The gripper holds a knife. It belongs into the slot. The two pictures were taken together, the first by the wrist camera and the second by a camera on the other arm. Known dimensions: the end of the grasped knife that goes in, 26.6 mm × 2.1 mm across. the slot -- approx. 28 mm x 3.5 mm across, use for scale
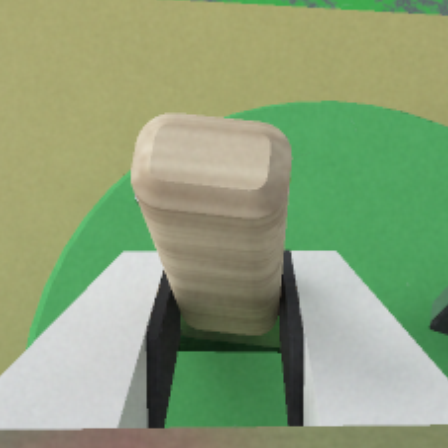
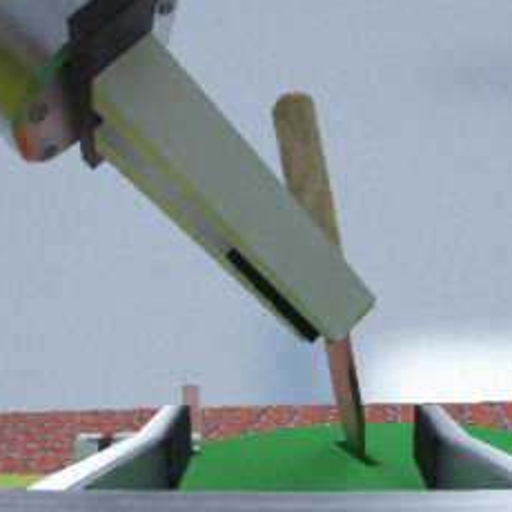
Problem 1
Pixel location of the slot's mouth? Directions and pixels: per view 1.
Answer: (236, 342)
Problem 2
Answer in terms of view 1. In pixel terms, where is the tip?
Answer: (235, 339)
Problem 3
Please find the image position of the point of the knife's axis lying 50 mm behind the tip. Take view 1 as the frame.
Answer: (226, 270)
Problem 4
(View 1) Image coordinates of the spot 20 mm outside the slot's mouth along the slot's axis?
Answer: (246, 306)
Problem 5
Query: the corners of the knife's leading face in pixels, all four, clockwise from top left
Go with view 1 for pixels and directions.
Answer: (189, 331), (283, 342), (282, 348), (188, 337)
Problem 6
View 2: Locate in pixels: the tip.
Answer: (356, 448)
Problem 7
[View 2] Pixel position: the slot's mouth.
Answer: (355, 453)
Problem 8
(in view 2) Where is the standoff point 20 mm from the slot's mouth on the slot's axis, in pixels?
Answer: (353, 374)
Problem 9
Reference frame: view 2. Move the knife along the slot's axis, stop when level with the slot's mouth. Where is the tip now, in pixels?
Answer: (356, 452)
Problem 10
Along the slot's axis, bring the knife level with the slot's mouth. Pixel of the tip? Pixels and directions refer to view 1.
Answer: (235, 341)
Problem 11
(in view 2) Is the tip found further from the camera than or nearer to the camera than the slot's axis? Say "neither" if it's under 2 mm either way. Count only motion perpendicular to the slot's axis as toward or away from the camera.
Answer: neither
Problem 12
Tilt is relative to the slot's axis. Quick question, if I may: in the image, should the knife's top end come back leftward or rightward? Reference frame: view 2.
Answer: It should come back 8° rightward.
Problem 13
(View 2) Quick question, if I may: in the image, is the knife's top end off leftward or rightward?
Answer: It is off 8° leftward.
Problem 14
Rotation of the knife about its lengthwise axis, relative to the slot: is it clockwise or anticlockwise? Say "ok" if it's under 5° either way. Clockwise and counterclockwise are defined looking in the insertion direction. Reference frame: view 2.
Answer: clockwise
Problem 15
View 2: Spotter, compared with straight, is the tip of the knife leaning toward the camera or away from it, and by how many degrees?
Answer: Toward the camera, 4°
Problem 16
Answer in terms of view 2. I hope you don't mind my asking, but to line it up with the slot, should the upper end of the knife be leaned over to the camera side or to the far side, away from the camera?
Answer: Camera side
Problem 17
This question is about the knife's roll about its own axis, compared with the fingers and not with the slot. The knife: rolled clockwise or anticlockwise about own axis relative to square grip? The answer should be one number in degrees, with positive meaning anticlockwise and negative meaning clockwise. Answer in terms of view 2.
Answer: -7
